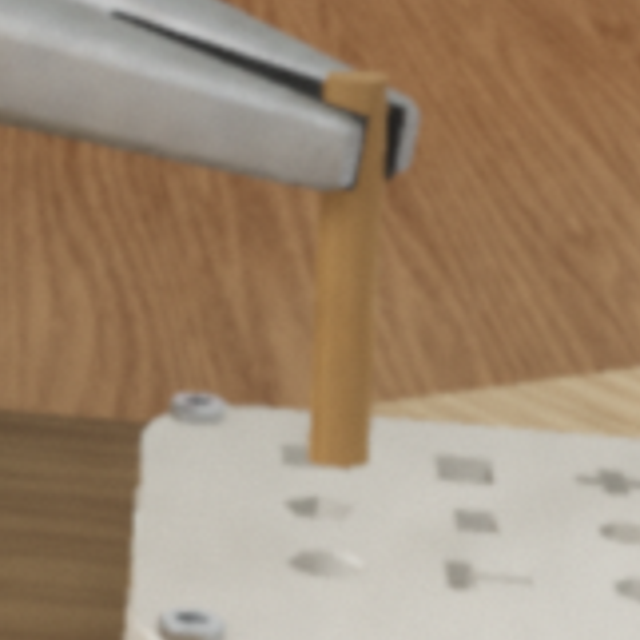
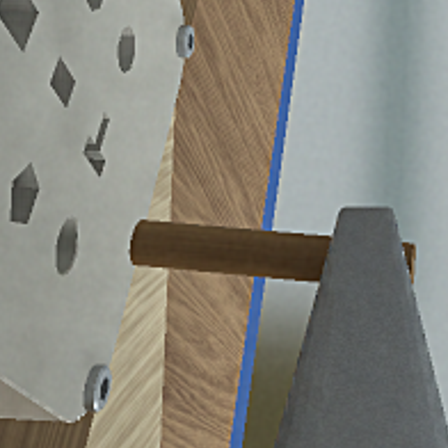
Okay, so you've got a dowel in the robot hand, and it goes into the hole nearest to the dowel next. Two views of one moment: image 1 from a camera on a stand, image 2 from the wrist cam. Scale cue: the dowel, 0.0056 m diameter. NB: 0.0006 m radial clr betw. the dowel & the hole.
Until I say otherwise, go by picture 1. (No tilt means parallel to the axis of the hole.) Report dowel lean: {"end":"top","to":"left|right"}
{"end":"top","to":"left"}
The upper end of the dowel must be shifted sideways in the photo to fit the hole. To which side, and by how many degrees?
Right, 3°
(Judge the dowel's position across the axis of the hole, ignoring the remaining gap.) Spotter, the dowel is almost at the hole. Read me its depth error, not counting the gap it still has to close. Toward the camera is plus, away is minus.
-1.4 mm
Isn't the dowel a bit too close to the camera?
No
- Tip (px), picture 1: (338, 459)
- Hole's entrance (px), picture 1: (324, 563)
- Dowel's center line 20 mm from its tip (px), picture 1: (348, 245)
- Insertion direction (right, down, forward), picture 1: [-0.07, 0.95, 0.29]
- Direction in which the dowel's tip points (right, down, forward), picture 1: [-0.03, 0.97, 0.25]
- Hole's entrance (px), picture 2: (68, 245)
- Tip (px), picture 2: (138, 242)
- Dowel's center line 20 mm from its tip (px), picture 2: (290, 256)
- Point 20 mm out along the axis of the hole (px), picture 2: (219, 253)
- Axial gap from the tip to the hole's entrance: 9.7 mm
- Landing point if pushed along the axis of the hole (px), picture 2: (65, 238)
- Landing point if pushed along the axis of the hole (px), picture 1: (328, 559)
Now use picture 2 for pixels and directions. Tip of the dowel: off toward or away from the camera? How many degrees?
Away, 3°
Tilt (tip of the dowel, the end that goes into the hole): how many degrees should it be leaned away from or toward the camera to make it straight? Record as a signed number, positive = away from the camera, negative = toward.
-3°
